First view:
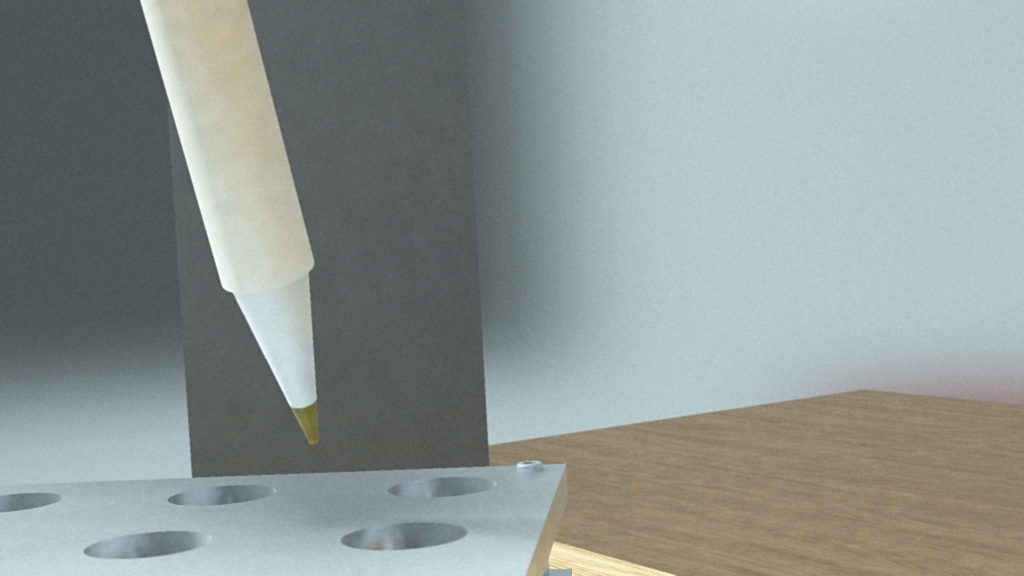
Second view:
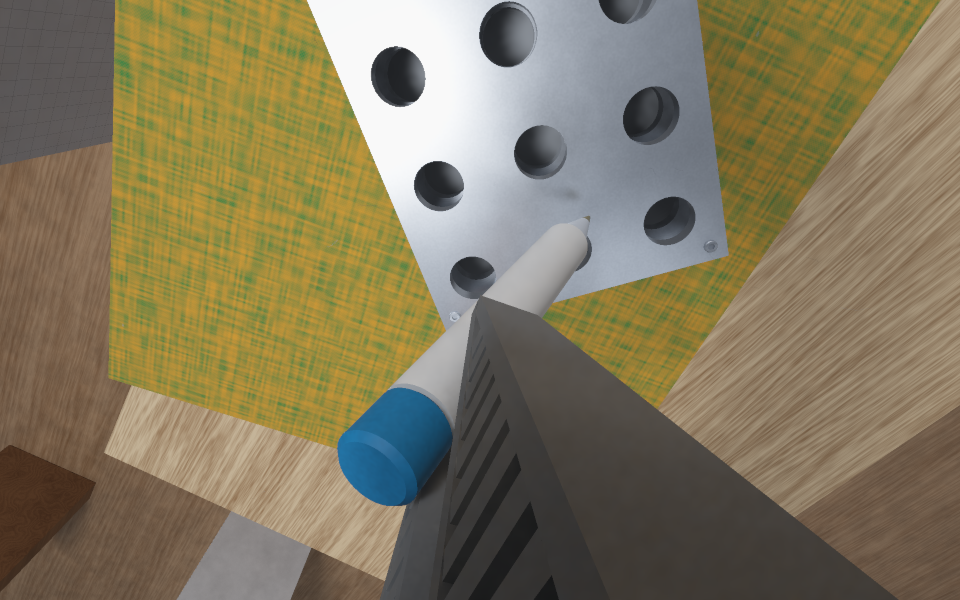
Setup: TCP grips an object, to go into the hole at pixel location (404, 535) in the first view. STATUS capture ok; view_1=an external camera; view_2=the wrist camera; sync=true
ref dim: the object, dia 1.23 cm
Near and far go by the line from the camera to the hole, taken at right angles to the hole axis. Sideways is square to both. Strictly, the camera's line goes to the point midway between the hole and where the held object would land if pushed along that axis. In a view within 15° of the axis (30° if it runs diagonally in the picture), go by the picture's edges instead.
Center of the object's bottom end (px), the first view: [314, 442]
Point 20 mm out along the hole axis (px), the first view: [395, 385]
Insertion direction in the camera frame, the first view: [0.05, 1.00, 0.05]
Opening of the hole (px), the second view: [567, 250]
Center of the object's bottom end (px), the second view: [588, 217]
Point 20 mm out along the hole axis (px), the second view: [574, 273]
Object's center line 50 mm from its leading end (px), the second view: [535, 280]
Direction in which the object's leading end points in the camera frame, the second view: [0.42, -0.43, 0.80]
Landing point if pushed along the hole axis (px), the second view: [583, 207]
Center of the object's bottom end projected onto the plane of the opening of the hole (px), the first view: [319, 525]
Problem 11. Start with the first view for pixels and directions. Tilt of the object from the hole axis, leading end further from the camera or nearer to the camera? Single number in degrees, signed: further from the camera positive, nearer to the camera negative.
20
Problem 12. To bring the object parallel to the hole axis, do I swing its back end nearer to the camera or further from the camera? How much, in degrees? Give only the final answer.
Further, 20°
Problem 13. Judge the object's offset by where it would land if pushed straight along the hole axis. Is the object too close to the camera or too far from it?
Too far
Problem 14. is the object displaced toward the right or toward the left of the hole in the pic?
toward the left
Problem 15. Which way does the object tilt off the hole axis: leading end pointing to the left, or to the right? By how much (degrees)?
Right, 10°
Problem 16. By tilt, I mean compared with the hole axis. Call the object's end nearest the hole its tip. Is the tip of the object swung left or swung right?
It's swung right.
